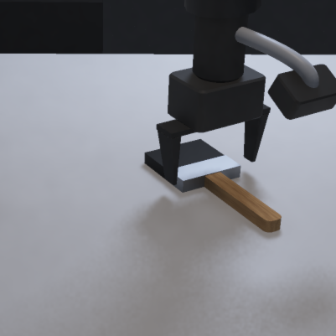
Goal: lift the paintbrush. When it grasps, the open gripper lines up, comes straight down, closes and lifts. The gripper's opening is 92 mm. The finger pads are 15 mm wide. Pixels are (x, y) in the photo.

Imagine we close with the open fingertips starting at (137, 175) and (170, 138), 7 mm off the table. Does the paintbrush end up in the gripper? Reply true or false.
false
